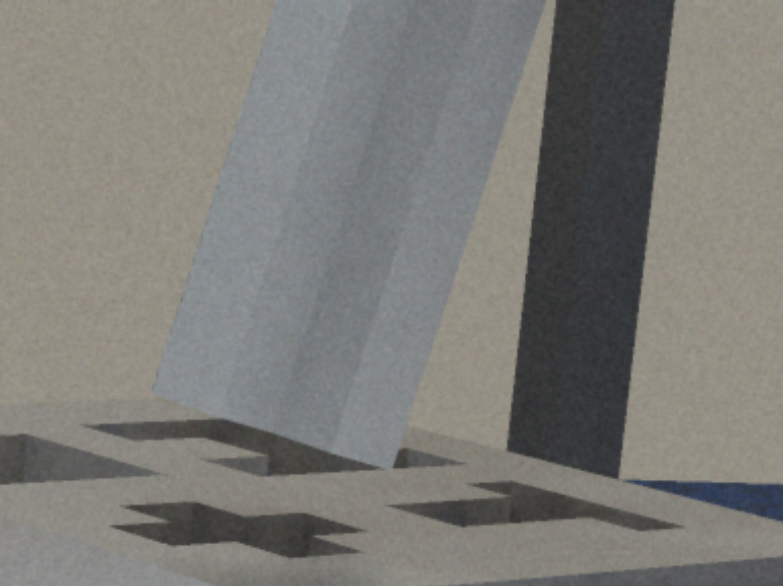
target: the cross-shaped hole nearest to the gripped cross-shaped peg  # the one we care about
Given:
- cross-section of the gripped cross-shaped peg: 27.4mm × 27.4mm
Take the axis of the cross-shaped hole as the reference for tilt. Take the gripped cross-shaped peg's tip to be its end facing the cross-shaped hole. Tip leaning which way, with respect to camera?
Toward the camera.
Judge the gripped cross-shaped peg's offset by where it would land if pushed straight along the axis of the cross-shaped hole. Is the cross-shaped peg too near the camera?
No
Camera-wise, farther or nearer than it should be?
Farther
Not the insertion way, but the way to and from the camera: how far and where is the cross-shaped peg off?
4 mm too far from the camera
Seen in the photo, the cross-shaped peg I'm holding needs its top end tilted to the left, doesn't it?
Yes
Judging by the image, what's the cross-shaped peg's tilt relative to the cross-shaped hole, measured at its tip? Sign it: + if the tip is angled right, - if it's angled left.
-13°
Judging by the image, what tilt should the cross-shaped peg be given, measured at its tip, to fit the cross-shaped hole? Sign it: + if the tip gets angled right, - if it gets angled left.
13°
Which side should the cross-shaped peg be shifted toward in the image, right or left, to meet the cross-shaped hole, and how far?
Left, 2 mm
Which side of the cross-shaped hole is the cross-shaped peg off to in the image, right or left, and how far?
Right, 2 mm
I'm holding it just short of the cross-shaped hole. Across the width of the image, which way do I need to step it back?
To the left.
